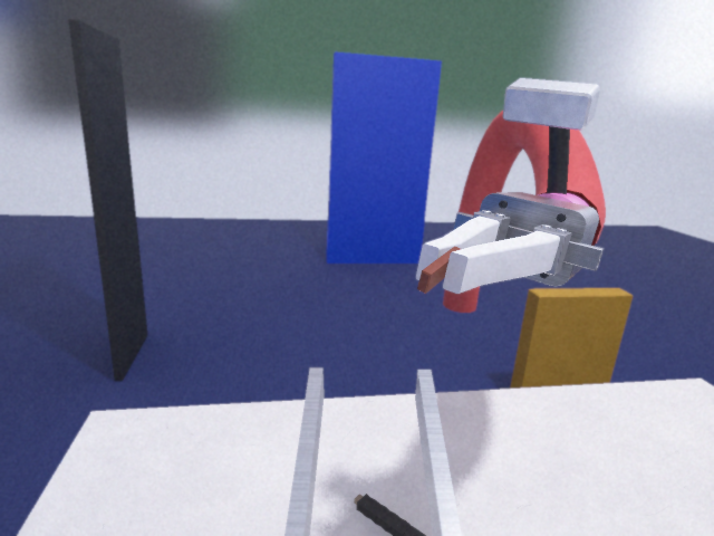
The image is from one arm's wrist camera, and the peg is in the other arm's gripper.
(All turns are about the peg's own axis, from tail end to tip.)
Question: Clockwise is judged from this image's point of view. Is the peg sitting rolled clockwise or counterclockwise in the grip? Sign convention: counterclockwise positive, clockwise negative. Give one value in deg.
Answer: -7
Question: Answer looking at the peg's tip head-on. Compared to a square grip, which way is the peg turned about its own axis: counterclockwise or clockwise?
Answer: clockwise
